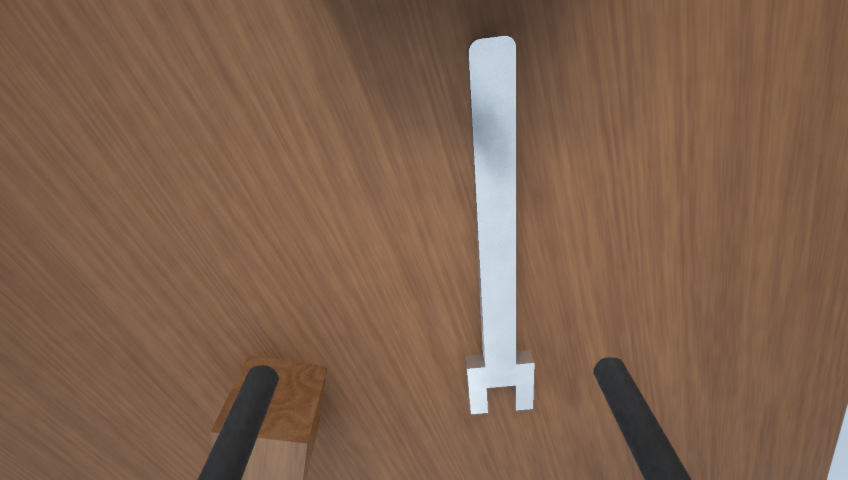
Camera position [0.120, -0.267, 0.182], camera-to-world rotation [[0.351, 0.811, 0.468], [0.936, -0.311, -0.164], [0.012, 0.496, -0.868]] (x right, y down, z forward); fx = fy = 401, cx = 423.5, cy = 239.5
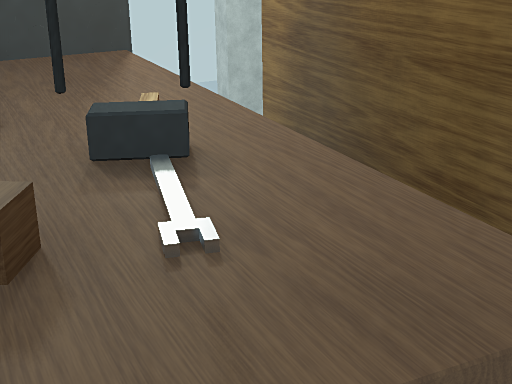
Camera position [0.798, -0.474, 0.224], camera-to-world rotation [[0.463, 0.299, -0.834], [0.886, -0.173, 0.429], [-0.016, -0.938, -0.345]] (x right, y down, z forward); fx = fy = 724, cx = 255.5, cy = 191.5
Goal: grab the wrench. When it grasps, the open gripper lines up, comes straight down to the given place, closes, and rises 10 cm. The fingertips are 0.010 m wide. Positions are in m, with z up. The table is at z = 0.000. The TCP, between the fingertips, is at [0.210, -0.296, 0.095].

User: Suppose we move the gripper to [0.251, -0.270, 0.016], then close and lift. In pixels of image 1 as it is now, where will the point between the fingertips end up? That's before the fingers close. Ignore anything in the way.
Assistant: [504, 289]

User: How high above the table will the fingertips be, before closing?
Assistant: 0.016 m

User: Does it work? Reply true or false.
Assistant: false

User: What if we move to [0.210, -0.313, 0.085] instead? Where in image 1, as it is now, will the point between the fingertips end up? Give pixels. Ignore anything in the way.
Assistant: [387, 356]

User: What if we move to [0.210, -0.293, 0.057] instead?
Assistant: [437, 290]

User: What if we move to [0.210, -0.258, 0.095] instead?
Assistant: [558, 334]

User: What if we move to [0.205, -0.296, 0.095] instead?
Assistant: [430, 357]
